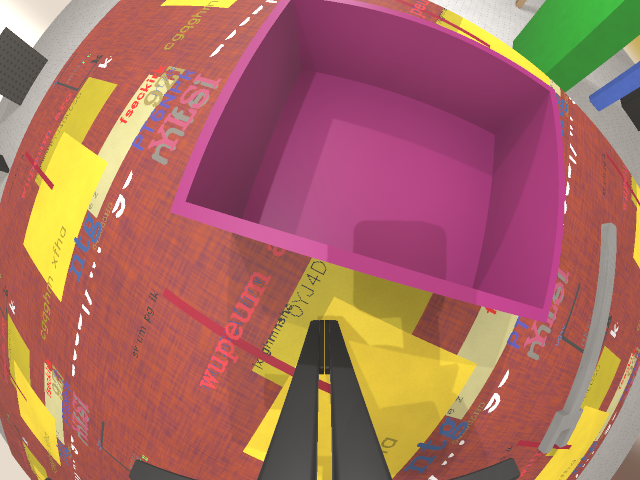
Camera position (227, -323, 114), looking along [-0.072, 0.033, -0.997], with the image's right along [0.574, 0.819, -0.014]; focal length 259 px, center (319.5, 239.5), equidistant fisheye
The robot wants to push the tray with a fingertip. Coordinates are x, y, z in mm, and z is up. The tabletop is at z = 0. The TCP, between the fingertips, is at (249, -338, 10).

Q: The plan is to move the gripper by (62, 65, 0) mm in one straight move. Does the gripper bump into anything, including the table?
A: No

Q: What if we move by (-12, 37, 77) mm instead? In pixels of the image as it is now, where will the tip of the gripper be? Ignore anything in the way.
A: (510, 212)
